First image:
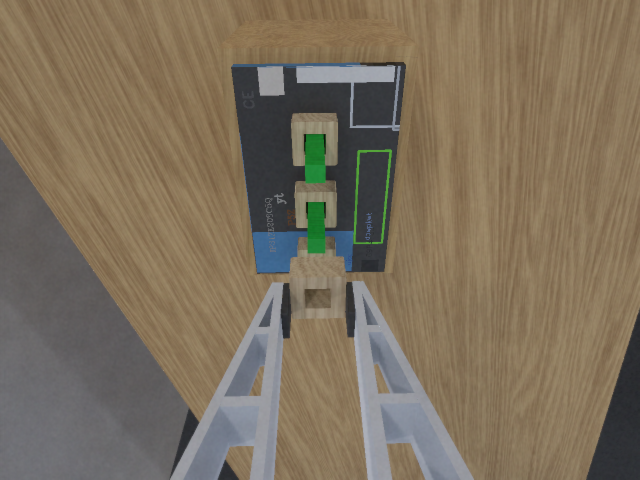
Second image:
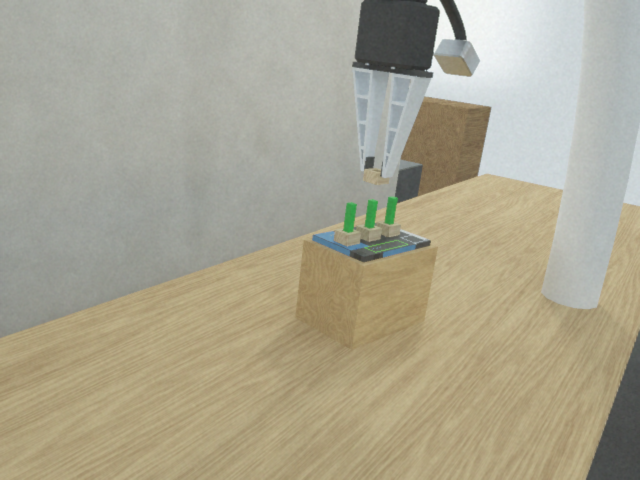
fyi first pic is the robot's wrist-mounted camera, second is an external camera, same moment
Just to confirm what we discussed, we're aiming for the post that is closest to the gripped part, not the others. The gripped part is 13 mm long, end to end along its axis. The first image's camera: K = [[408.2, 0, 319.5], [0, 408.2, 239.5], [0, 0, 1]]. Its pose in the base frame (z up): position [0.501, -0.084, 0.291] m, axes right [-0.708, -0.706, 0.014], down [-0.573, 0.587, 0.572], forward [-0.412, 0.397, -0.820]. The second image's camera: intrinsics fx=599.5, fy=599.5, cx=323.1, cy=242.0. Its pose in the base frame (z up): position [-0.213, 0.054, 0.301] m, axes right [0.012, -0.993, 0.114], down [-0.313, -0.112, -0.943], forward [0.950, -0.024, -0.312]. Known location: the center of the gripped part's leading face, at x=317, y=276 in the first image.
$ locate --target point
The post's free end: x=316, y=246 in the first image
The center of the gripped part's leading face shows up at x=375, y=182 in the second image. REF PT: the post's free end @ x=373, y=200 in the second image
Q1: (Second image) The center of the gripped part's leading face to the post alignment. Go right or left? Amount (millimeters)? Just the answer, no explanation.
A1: 0.0 mm
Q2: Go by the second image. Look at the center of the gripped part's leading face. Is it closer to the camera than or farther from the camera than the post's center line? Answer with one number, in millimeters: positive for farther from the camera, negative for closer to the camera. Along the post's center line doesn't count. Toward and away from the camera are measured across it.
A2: -0.5
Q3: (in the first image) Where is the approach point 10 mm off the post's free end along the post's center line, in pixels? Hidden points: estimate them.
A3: x=316, y=260
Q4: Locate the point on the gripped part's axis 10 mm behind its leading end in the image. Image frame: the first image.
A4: x=317, y=293
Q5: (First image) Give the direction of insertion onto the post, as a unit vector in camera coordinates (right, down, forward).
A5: [-0.01, -0.57, 0.82]
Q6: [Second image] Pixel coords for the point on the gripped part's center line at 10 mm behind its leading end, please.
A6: x=377, y=173
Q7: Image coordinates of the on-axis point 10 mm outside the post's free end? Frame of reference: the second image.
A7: x=374, y=191
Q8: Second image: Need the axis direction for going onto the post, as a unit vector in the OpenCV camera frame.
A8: [-0.11, 0.94, 0.31]
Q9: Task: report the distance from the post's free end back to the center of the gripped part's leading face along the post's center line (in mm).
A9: 20.5 mm
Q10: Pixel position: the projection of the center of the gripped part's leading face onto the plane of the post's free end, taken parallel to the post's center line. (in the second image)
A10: x=373, y=200
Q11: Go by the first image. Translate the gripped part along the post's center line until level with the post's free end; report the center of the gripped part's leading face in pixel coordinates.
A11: x=317, y=246
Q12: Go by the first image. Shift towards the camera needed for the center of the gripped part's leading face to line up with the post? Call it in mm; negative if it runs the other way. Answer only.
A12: 0.4
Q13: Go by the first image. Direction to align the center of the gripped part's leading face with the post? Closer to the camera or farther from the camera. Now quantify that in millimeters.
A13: Closer, 0.4 mm
